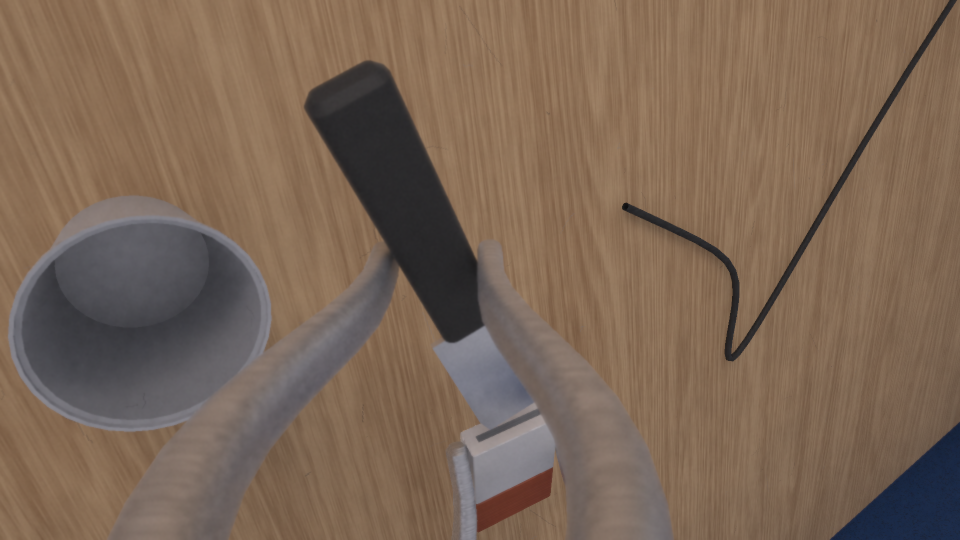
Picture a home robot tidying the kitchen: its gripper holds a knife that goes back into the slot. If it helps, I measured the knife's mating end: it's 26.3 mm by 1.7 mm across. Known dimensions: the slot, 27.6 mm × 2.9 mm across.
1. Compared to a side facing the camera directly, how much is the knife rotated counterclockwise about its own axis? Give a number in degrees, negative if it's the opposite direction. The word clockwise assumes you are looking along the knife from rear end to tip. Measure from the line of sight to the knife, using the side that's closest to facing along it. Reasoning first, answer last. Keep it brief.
Across its tip, its midline runs from (490, 428) to (544, 394)
Square to the camera, that would run from (489, 427) to (545, 396)
So it's rolled about 4° counterclockwise
Answer: 4
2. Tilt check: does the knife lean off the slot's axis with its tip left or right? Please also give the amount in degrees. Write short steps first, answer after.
Tip at (517, 411)
50 mm back along its center line: (475, 332)
If it were straight, that would be at (520, 311)
The difference has a component of 43.9 px left
At about 3.34 px/mm, that's 43.9 / 3.34 = 13.1 mm
Its rear end leans asin(13.1 / 50) = 15° that way, so its tip points right
Answer: Right, 15 deg
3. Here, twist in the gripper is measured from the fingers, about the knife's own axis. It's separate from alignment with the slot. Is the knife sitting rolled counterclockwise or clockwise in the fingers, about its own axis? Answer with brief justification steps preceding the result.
Across its tip, its midline runs from (490, 428) to (544, 394)
Square in the fingers, that would run from (486, 416) to (549, 406)
So it's rolled about 26° counterclockwise
Answer: Counterclockwise
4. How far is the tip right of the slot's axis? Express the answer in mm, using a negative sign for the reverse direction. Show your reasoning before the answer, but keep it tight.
Tip at (517, 411), slot at (509, 424)
Gap along the axis ≈ 15.3 mm
Pushed straight in, it lands at (516, 436)
Its miss has a component of 7.6 px right
Scale that way ≈ 2.67 px/mm
Offset = 7.6 / 2.67 = 2.8 mm
Answer: 2.8
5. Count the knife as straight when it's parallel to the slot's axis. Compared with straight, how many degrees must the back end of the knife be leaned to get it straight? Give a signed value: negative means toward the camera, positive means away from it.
+8°
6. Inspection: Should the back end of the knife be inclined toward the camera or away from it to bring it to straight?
The back end should be inclined 8° away from the camera.
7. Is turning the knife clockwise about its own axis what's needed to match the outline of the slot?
No
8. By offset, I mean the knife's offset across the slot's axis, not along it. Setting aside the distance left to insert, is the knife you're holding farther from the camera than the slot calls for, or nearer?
Nearer
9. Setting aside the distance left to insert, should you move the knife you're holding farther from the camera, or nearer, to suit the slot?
Farther
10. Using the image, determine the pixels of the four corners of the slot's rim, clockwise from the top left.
(475, 436), (538, 407), (542, 413), (478, 442)
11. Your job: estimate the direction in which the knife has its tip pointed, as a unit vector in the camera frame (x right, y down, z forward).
[0.30, 0.64, 0.71]
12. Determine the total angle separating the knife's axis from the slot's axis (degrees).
17 deg
